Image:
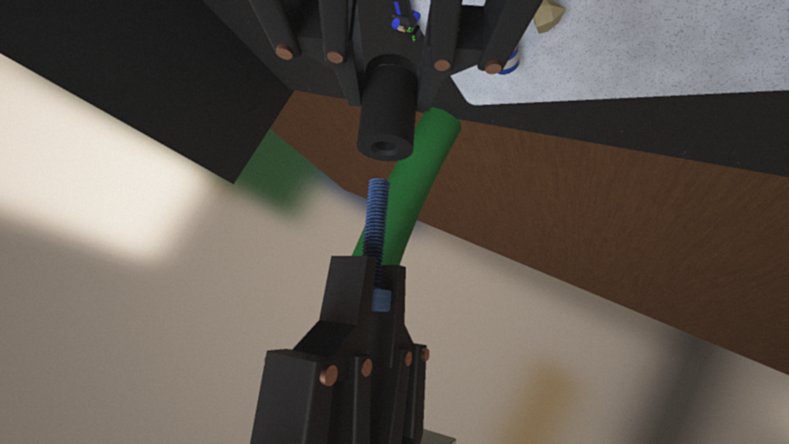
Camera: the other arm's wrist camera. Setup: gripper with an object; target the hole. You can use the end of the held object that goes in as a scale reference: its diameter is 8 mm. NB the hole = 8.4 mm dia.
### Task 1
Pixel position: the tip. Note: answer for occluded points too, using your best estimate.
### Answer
(379, 182)

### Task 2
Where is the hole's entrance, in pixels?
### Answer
(384, 148)

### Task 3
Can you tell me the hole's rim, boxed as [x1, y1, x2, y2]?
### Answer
[374, 143, 395, 153]

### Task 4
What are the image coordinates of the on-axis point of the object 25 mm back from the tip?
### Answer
(373, 248)

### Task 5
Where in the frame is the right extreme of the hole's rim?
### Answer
(395, 150)

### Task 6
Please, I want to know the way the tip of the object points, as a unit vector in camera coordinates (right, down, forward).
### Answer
[0.08, -0.97, 0.24]

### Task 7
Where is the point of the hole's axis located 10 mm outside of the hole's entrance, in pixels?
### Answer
(382, 173)

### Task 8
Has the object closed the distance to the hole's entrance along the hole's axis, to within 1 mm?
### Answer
No

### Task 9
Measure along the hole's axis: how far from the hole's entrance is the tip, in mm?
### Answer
13.3 mm

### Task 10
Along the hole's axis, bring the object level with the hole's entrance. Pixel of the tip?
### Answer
(382, 149)
